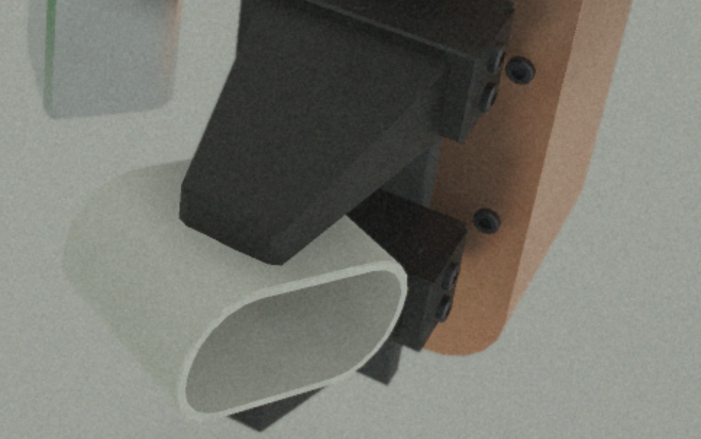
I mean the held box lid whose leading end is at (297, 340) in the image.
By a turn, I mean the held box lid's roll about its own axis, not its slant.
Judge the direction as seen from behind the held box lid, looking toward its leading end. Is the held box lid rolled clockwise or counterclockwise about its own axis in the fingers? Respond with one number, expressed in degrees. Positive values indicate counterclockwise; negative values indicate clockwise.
14
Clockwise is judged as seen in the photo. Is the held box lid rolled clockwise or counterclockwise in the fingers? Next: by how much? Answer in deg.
14° clockwise
